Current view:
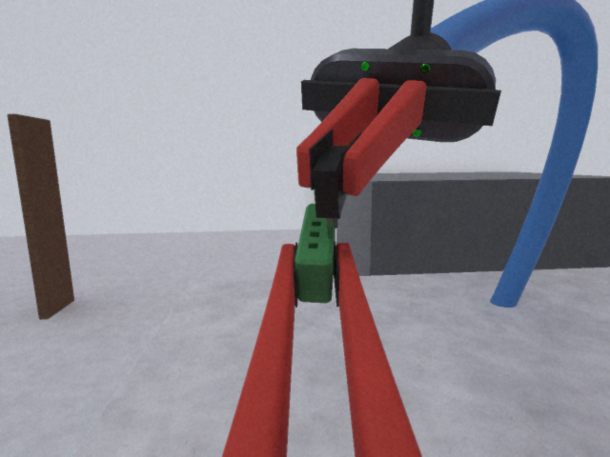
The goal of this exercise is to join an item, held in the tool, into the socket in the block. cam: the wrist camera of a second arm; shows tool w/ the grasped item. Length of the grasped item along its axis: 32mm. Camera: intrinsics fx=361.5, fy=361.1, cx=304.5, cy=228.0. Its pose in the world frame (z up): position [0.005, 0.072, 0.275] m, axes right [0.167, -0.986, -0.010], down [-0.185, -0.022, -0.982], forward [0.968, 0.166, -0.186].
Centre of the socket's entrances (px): [315, 233]
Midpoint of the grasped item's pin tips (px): [334, 226]
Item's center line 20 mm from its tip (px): [332, 184]
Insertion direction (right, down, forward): [0.04, 0.83, 0.56]
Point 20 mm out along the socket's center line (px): [313, 191]
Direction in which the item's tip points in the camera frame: [0.09, 0.84, 0.53]

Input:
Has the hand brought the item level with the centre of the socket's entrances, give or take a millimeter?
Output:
Yes
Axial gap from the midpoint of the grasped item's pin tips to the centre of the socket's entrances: 0.4 mm
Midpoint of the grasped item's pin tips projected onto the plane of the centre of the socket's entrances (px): [334, 227]
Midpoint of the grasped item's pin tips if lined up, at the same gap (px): [315, 232]

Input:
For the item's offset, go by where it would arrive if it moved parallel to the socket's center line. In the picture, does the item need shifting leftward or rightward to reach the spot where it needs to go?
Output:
It needs shifting leftward.

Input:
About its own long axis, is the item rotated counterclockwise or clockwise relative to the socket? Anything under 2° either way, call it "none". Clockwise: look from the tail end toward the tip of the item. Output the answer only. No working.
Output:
Clockwise

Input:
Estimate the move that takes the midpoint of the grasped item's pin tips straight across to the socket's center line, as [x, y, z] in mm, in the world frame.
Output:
[-4.9, 7.8, -1.9]

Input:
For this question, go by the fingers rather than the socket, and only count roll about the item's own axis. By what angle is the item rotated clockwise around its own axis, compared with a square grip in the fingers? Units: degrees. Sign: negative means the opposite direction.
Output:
-10

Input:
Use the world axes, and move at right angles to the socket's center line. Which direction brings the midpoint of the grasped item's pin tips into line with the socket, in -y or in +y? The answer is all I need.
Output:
+y

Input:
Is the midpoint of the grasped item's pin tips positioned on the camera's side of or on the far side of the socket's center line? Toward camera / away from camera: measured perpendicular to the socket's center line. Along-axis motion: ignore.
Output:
Far side

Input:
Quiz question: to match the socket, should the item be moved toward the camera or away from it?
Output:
Toward it

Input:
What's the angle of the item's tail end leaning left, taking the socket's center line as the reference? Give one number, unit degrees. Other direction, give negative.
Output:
3

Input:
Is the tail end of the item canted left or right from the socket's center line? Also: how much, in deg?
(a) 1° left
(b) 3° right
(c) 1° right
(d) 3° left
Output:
d

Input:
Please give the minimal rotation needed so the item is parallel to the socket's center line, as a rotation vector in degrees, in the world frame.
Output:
[3, -1, 1]

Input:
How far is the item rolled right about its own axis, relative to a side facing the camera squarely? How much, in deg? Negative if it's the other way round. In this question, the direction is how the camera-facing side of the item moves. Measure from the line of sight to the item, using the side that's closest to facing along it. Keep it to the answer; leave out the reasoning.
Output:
-12

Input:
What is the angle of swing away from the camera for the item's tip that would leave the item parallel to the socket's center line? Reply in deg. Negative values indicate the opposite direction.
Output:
2

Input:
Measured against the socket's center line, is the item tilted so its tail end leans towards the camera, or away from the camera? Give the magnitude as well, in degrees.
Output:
2° away
